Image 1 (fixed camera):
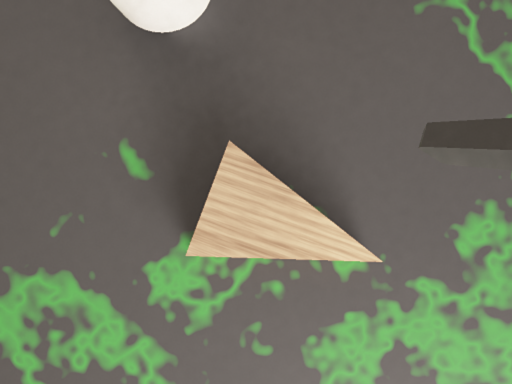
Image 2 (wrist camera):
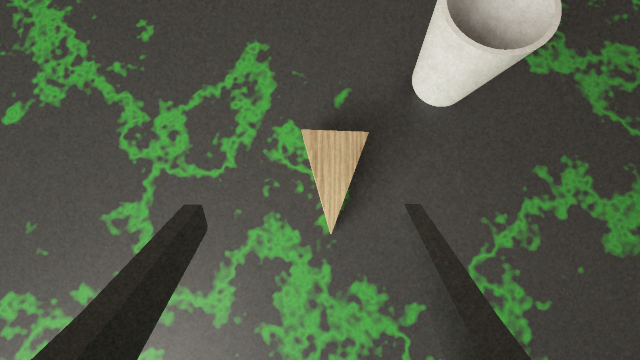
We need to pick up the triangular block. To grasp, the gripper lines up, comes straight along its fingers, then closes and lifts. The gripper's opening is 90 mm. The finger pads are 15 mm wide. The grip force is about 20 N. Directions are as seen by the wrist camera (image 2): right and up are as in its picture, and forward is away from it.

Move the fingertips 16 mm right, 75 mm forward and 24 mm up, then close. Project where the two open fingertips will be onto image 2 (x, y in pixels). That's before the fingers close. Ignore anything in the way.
(270, 169) and (391, 169)

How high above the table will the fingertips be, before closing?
14 mm

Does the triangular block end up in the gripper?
Yes.

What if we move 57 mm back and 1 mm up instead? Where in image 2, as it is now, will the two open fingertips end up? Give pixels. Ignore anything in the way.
(105, 242) and (472, 242)

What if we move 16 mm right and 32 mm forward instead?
(256, 208) and (410, 208)
